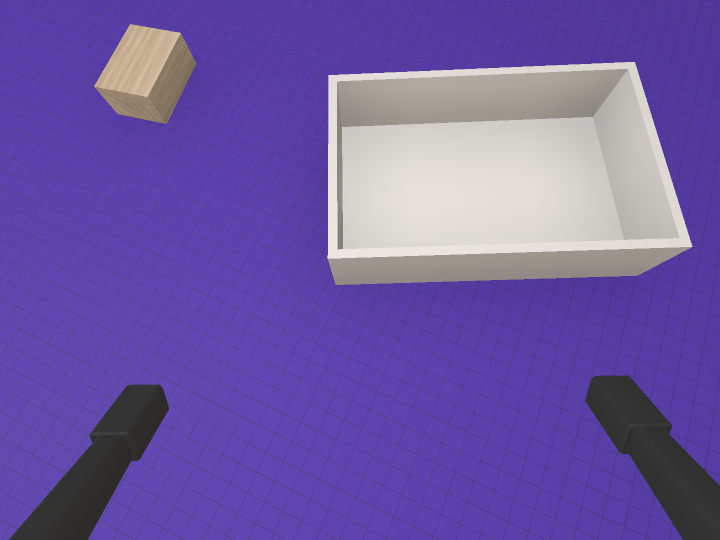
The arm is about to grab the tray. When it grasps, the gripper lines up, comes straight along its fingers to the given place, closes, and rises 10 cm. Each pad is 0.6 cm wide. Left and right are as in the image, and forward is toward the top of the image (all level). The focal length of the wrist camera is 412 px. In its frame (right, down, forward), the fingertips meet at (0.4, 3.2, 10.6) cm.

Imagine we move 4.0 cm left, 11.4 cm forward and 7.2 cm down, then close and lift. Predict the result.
It's held firmly, and lifts cleanly.
